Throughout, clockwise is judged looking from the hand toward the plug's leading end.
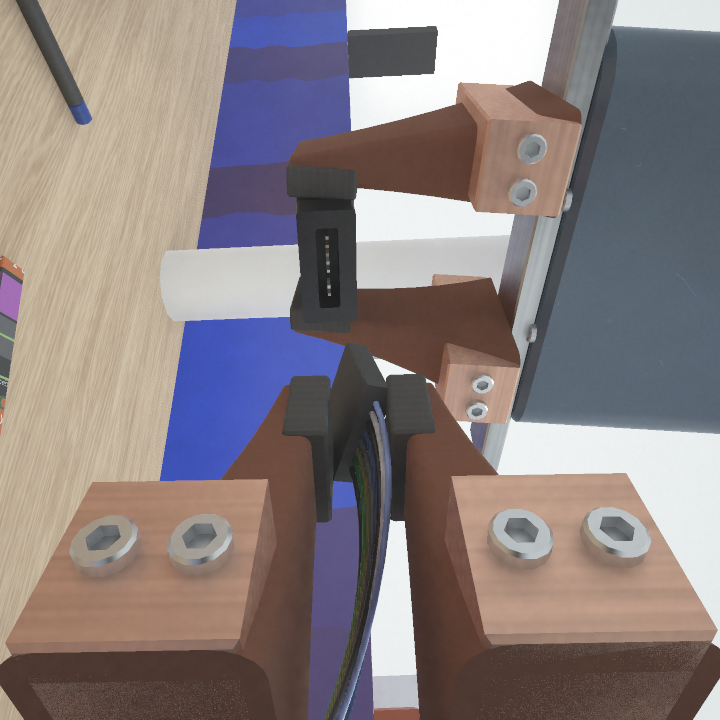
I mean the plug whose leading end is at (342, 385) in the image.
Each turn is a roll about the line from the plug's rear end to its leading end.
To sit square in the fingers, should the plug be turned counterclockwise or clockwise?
counterclockwise
